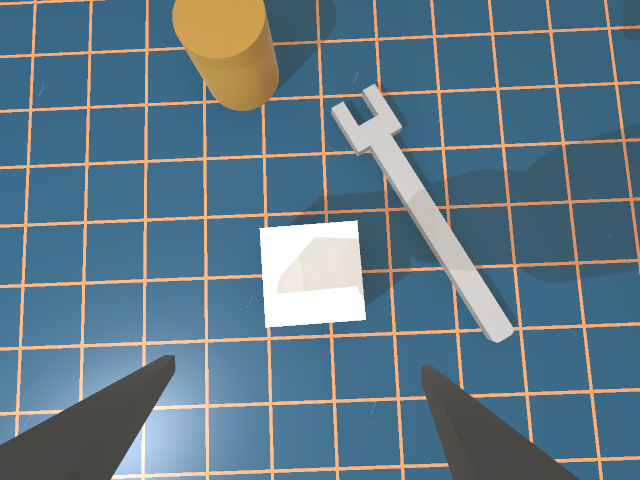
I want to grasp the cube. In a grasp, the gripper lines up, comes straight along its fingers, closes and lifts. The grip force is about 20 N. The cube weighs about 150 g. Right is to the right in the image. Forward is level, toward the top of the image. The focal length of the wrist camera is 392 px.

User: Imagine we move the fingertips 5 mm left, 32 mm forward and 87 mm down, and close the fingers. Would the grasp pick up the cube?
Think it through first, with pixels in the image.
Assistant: Open fingertips: (222, 282) and (378, 288)
Their height above the table: 26 mm
Way in: clear.
The fingers overlap it by 33 mm from their tips.
Width at the pads: 55 mm
Once gripped, the pads press on it head-on.
Weight: about 150 g
Center of mass: (313, 274)
The pads can hold that.
Answer: Yes.

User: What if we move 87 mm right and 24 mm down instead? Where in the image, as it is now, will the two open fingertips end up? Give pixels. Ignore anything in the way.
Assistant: (382, 352) and (600, 361)

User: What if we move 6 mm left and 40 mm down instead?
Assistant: (194, 346) and (390, 354)
